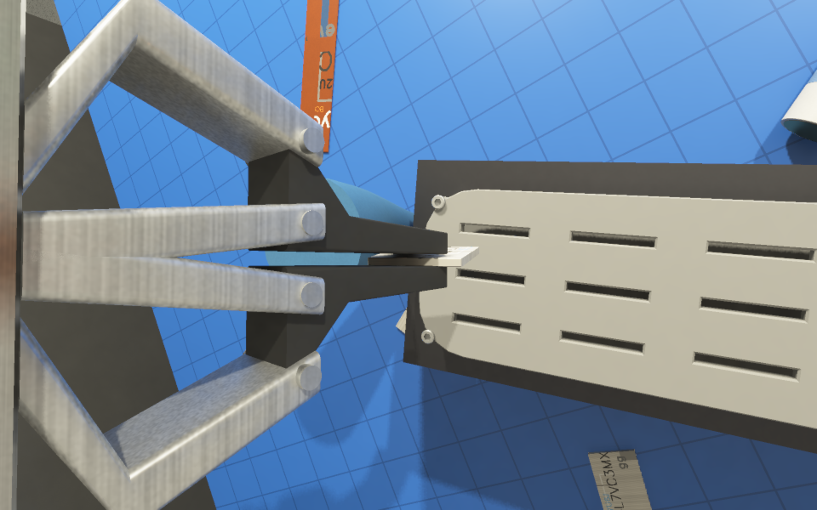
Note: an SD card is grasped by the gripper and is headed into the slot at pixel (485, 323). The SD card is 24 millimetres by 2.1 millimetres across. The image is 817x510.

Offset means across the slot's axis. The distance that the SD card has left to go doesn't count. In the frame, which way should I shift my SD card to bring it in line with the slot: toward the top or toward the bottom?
bottom
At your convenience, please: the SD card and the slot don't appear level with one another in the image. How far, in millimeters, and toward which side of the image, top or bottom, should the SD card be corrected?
Toward the bottom, 27.7 mm
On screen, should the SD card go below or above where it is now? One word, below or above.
below
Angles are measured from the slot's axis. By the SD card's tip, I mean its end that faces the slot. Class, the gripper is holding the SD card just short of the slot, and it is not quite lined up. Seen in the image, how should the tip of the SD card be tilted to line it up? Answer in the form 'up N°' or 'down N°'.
down 7°
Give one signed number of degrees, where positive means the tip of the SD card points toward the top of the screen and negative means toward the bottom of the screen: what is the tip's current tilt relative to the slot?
7
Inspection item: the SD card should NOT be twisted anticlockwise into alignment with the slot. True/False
True
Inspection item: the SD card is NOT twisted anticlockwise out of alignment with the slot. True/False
False
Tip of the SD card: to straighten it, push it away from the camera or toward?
Toward
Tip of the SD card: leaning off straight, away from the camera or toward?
Away
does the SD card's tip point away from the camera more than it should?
yes
